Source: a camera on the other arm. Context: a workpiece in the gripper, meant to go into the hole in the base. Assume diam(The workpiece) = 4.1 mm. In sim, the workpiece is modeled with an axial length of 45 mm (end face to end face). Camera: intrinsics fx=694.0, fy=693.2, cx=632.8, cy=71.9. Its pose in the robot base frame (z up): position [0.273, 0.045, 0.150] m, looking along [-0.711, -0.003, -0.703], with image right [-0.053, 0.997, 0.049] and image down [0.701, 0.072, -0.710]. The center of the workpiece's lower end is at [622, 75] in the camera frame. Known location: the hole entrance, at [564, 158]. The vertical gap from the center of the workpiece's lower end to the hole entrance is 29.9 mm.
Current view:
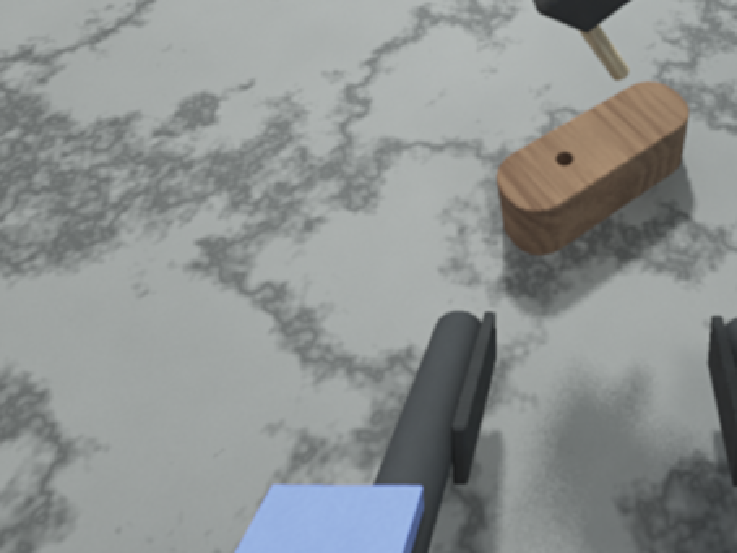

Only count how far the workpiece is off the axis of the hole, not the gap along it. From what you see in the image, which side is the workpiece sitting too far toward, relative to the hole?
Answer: The right

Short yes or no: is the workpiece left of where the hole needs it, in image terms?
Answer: No

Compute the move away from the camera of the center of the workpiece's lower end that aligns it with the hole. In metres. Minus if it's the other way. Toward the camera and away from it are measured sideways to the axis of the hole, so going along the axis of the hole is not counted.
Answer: +0.0017

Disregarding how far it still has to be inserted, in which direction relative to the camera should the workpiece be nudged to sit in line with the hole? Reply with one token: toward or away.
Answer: away

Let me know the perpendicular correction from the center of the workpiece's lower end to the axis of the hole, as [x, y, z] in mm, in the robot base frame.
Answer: [-0.6, -12.7, 0.0]

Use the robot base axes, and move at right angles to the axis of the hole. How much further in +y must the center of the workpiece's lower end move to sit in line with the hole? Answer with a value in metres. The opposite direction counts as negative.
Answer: -0.0127

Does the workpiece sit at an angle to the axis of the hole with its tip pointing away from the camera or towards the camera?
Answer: Towards

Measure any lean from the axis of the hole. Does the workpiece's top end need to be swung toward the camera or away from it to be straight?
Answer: The top end needs to be swung toward the camera.

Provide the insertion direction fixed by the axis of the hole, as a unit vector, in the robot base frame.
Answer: [0.00, 0.00, -1.00]

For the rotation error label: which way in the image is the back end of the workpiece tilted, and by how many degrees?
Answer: Left, 33°

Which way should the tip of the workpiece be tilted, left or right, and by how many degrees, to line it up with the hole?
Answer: Left, 33 degrees
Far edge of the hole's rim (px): [565, 151]
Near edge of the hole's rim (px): [564, 166]
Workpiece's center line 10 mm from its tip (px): [597, 39]
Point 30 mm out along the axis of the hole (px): [561, 68]
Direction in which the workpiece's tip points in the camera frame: [0.50, 0.72, 0.47]
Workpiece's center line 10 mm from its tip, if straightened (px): [624, 39]
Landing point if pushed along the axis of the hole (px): [617, 164]
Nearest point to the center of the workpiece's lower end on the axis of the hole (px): [561, 69]
